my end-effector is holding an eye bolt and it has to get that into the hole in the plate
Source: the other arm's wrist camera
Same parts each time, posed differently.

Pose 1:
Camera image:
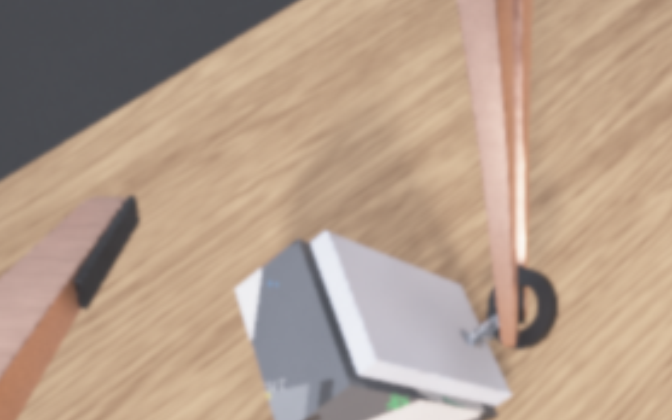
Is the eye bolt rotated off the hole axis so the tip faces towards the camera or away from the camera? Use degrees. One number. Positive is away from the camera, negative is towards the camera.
8
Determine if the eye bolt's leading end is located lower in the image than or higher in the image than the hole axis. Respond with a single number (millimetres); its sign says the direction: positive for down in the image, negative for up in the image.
2.4
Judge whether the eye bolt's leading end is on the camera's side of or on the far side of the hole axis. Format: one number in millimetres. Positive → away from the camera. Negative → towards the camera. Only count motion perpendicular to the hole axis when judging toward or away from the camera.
-3.3
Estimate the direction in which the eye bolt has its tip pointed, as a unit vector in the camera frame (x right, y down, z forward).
[-0.74, 0.56, 0.39]
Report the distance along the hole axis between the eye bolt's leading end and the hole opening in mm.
2.9 mm

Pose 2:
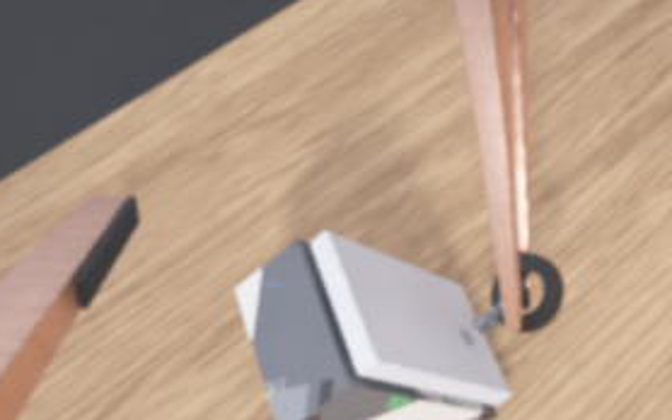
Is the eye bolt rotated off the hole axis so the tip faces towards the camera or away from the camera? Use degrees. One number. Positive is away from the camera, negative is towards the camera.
0
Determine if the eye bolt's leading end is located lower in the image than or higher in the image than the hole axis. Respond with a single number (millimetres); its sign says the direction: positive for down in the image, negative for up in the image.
0.0
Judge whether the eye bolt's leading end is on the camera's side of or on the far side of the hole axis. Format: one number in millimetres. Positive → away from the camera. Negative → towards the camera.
0.0
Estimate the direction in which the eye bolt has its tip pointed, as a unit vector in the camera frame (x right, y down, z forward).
[-0.76, 0.59, 0.26]
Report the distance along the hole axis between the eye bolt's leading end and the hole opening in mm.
4.8 mm

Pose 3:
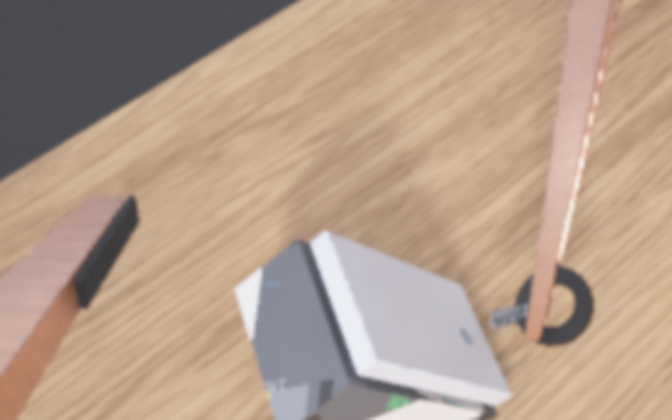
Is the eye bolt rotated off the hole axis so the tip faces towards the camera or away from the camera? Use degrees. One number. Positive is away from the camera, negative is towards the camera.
0
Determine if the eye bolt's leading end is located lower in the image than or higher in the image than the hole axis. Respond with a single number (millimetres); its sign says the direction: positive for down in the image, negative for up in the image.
0.5
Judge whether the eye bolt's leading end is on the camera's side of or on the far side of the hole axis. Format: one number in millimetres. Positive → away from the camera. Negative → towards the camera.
-4.4
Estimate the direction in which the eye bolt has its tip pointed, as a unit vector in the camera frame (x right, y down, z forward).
[-0.93, 0.25, 0.27]
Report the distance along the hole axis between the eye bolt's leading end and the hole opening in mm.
12.2 mm

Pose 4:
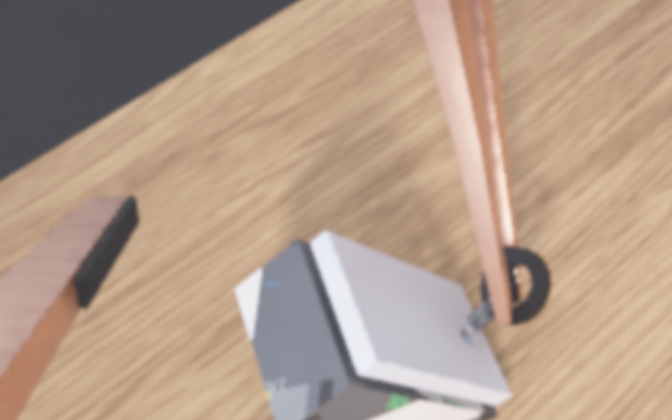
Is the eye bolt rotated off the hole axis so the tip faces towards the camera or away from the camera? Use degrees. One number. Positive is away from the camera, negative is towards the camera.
0
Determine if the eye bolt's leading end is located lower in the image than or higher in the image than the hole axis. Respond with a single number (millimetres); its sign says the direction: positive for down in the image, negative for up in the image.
-2.1
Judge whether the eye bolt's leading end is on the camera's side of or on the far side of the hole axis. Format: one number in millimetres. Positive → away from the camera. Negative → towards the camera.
2.9
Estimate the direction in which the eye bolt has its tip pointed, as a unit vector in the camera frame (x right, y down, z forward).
[-0.71, 0.66, 0.26]
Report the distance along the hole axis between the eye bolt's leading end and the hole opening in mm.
2.3 mm

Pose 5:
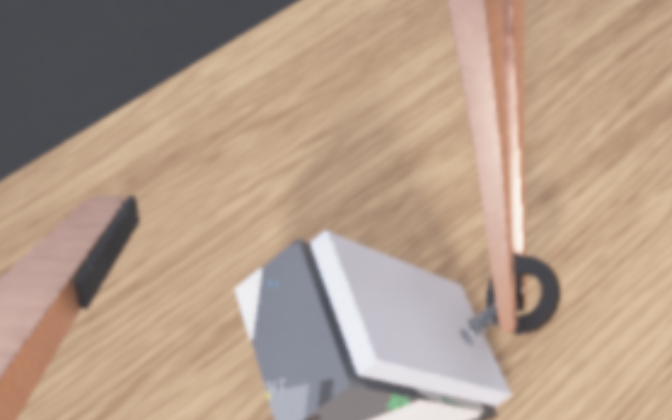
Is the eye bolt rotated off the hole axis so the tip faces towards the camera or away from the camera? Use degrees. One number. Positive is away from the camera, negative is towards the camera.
-5
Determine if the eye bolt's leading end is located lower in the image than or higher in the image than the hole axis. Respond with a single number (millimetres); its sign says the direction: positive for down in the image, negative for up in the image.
-1.2
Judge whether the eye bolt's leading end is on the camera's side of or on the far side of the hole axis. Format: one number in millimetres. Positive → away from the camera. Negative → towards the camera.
-0.2
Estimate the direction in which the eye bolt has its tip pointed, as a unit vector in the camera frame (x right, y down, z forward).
[-0.81, 0.55, 0.19]
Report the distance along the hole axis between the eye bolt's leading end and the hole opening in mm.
3.1 mm

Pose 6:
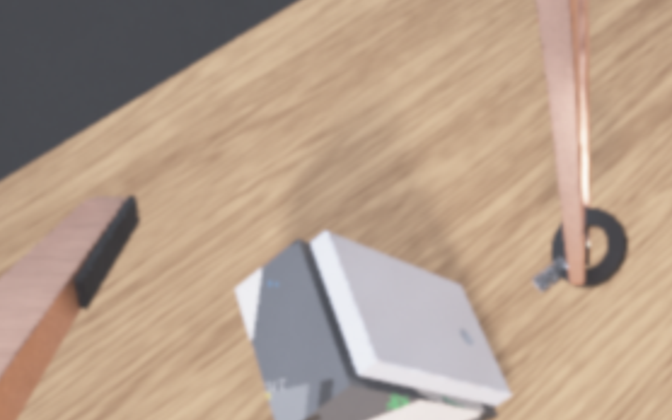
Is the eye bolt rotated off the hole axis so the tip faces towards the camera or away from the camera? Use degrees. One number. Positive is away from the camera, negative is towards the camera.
0
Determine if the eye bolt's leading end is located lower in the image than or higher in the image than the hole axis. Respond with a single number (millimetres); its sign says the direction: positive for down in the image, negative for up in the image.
0.0
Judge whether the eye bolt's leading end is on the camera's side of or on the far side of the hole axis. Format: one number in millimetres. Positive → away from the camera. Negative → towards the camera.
0.0
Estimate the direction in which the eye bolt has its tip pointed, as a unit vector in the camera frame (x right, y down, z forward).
[-0.77, 0.59, 0.26]
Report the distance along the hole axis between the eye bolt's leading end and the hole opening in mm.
28.8 mm

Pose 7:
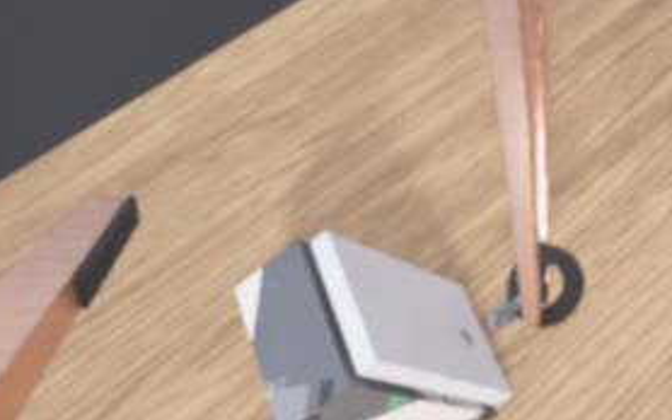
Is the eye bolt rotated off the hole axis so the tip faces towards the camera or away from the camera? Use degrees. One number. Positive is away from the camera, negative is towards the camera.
0
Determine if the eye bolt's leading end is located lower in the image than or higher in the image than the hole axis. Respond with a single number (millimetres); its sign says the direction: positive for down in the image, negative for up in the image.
1.4
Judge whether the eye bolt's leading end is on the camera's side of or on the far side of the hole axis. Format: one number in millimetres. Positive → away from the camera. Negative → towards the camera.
-9.8
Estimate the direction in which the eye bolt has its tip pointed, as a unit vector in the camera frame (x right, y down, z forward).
[-0.77, 0.59, 0.26]
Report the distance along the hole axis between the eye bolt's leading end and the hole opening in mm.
13.8 mm
